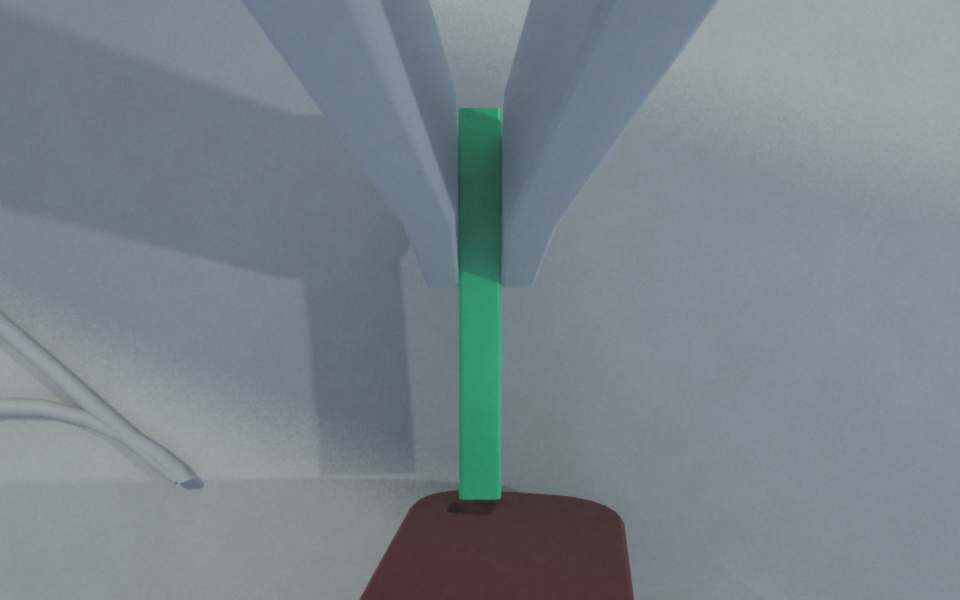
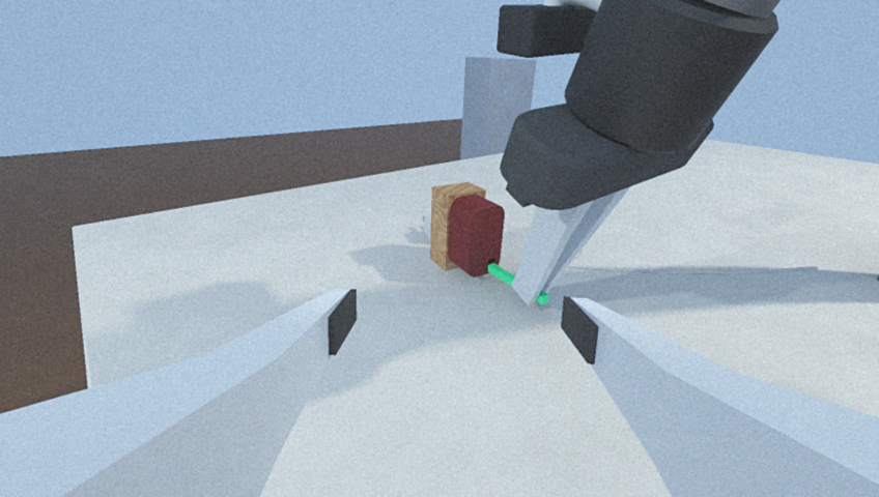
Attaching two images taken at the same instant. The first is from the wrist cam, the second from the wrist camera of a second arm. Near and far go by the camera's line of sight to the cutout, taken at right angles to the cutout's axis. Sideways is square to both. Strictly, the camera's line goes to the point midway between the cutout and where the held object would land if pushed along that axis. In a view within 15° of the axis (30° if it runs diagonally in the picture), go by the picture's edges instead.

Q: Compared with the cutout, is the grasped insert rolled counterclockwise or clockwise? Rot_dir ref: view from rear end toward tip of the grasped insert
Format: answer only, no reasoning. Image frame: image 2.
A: Counterclockwise
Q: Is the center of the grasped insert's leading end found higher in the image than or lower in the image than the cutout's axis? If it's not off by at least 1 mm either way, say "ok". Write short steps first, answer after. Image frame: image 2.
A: Tip at (491, 267), cutout at (491, 262)
Gap along the axis ≈ 1.5 mm
Pushed straight in, it lands at (490, 266)
Its miss has a component of 4.0 px down in the image
Scale that way ≈ 1.14 px/mm
Offset = 4.0 / 1.14 = 3.5 mm
=> Lower
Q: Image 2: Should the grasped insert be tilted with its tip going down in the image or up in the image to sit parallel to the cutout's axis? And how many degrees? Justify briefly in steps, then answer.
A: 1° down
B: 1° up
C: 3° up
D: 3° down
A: Tip at (491, 267)
50 mm back along its center line: (532, 291)
If it were straight, that would be at (530, 294)
The difference has a component of 3.6 px up in the image
At about 1.28 px/mm, that's 3.6 / 1.28 = 2.8 mm
Its rear end leans asin(2.8 / 50) = 3° that way, so its tip points down in the image
=> C
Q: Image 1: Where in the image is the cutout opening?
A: (470, 506)
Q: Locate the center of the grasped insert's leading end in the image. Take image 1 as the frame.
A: (479, 492)
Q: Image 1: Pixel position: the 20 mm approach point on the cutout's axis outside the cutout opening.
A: (475, 389)
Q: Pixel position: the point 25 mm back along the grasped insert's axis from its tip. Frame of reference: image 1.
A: (479, 348)
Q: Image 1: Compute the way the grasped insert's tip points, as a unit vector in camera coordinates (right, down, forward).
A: [0.00, 0.99, 0.15]
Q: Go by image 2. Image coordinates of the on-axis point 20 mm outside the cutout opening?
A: (506, 272)
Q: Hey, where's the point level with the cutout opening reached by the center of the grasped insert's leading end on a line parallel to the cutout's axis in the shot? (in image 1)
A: (479, 500)
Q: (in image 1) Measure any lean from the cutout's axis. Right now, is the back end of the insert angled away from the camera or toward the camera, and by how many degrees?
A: Toward the camera, 2 degrees
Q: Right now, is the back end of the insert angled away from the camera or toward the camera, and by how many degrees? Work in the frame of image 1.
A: Toward the camera, 2 degrees
